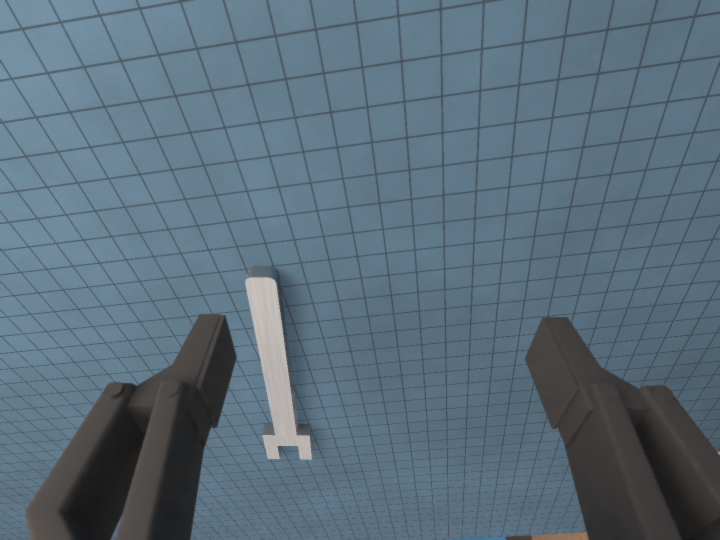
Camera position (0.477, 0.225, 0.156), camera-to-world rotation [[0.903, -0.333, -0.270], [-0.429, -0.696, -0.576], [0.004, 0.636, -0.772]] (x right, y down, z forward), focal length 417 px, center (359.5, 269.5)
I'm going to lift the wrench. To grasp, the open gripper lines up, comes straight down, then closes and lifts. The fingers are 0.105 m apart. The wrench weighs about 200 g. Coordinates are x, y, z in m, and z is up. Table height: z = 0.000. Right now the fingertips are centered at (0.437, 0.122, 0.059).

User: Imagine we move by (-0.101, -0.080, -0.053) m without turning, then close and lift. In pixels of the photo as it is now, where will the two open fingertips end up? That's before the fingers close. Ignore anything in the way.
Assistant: (196, 396) and (365, 397)

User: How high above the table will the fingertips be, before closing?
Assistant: 0.006 m

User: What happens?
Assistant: It's held firmly, and lifts cleanly.
